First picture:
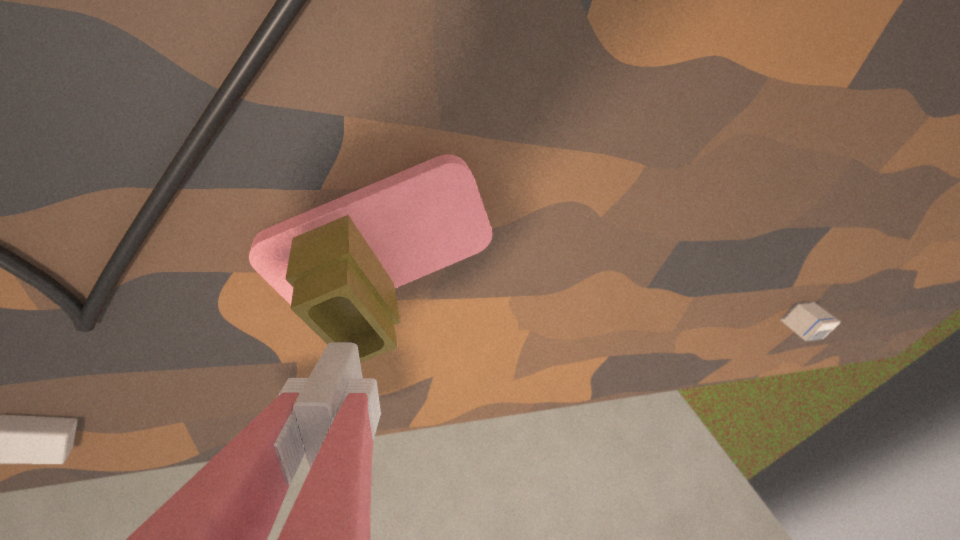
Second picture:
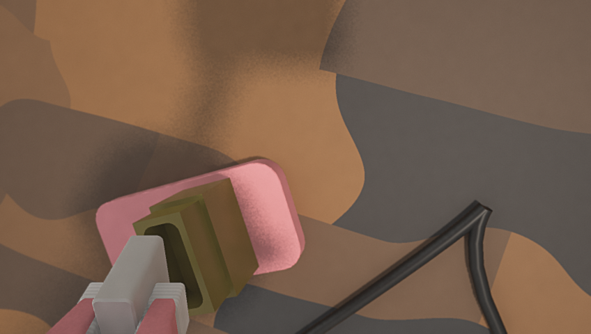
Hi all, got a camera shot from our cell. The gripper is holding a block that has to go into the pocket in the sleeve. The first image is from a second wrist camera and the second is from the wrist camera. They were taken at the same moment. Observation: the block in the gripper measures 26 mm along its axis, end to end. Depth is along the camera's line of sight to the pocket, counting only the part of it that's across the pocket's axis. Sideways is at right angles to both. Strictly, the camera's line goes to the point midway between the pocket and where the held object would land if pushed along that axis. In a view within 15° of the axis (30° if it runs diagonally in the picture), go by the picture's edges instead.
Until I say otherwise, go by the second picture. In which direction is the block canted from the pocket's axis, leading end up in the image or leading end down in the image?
Up

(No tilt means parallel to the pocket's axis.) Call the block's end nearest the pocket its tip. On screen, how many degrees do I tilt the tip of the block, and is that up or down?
20°, down

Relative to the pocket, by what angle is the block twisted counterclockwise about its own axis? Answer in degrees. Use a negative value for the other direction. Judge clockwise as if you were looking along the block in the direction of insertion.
-20

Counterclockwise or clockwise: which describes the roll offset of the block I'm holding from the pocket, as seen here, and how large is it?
Clockwise, 20°.

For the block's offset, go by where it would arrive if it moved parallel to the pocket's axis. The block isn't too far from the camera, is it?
No, it isn't.

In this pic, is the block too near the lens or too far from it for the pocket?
Too near

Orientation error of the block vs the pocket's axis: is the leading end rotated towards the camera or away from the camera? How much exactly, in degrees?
Away, 2°

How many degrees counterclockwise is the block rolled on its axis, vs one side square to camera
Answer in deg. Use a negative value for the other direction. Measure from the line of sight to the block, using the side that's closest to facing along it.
26
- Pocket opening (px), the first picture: [349, 329]
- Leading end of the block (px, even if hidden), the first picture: [348, 374]
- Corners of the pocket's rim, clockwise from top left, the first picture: [302, 310], [343, 292], [388, 346], [353, 361]
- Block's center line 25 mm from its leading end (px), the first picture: [320, 438]
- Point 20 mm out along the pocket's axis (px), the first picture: [350, 377]
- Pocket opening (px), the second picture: [173, 267]
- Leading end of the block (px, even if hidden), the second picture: [152, 270]
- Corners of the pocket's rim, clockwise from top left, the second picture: [140, 229], [175, 220], [206, 306], [171, 312]
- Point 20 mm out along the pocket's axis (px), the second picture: [137, 297]
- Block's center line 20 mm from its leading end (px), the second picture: [129, 322]
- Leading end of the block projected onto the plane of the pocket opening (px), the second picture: [177, 251]
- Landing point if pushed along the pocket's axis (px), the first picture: [347, 342]

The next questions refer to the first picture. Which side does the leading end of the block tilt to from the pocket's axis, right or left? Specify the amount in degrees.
Right, 17°

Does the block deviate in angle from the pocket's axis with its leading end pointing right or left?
Right
